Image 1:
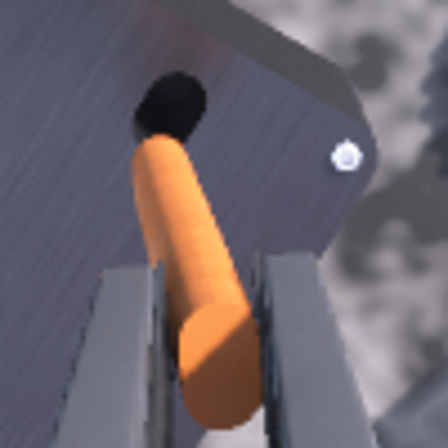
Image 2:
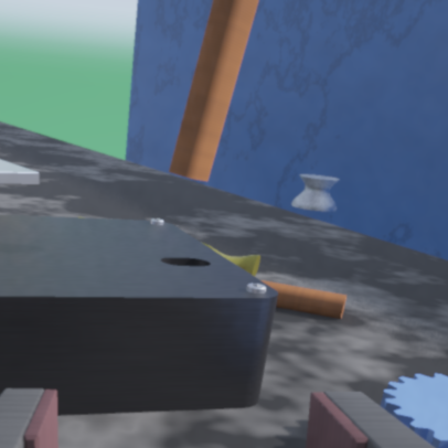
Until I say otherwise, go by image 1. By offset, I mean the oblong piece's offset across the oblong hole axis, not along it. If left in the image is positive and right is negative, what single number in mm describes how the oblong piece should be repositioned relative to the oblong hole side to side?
-0.9 mm
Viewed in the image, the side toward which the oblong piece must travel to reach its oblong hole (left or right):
Right
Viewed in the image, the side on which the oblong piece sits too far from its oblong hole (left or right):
Left
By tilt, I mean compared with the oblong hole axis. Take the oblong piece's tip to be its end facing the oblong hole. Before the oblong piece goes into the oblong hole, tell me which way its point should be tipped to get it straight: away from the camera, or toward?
Toward
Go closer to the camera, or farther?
Closer.
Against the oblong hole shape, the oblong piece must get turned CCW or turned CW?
CW
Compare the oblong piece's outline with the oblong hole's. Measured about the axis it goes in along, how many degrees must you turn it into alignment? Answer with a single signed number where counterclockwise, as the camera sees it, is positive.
-35.5 degrees
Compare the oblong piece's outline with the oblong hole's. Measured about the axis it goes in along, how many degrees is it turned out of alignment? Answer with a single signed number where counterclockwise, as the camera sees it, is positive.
+35.5 degrees
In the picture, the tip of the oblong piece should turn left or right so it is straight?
right
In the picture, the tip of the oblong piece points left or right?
left
